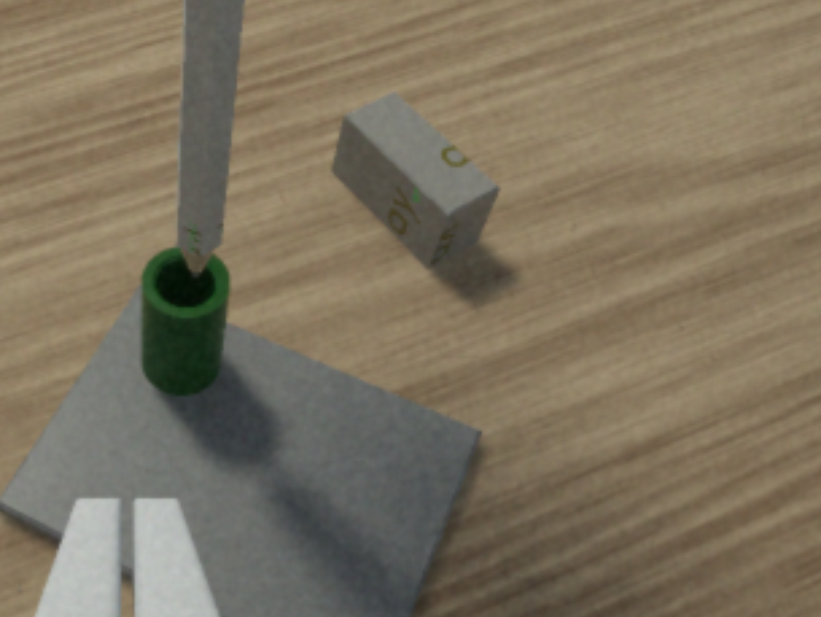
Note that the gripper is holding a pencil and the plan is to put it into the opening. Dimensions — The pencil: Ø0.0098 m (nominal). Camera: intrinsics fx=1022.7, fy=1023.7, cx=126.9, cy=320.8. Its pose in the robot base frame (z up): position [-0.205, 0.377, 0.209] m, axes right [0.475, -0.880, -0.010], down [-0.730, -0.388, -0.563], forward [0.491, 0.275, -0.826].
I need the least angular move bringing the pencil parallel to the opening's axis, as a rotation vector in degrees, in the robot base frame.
[0, 0, 0]
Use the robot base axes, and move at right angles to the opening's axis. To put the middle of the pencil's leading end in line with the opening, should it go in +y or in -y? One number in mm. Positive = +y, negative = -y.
3.3
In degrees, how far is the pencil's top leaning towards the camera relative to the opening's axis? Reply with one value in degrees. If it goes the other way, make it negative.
0
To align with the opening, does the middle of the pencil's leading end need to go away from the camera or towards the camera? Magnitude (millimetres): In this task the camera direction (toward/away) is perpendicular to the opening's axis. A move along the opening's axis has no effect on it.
away, 3.8 mm
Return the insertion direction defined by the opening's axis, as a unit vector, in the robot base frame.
[0.00, 0.00, -1.00]
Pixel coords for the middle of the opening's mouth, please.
(186,280)
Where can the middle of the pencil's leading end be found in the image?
(195,276)
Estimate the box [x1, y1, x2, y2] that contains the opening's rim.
[156, 257, 215, 305]
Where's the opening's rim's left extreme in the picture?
(156,278)
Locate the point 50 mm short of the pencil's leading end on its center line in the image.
(207,88)
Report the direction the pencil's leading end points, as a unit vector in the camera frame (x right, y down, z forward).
[0.02, 0.57, 0.82]
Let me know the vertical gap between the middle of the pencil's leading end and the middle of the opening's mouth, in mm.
7.0 mm
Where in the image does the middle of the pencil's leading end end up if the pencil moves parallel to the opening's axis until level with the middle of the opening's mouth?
(194,296)
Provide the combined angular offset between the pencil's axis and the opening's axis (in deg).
1 degree
